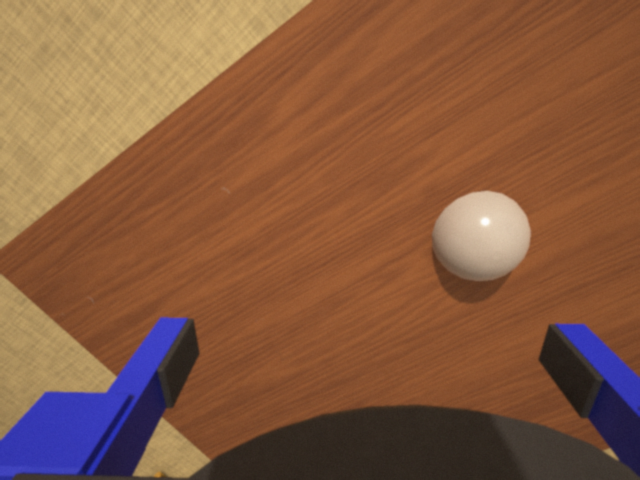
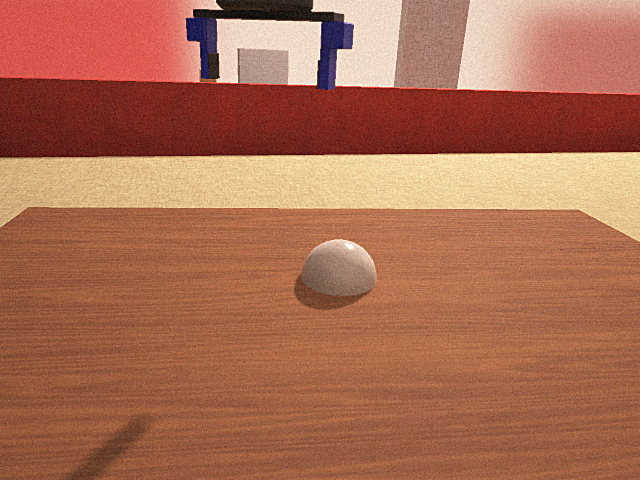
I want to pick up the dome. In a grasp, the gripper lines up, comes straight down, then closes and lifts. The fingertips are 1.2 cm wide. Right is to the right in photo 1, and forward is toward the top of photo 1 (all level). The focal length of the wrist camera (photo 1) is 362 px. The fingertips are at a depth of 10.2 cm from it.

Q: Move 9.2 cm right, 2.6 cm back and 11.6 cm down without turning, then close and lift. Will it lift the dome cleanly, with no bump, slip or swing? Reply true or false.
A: false

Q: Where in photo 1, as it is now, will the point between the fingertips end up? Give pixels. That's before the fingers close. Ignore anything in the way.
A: [502, 249]

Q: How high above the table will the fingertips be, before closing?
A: 2.1 cm
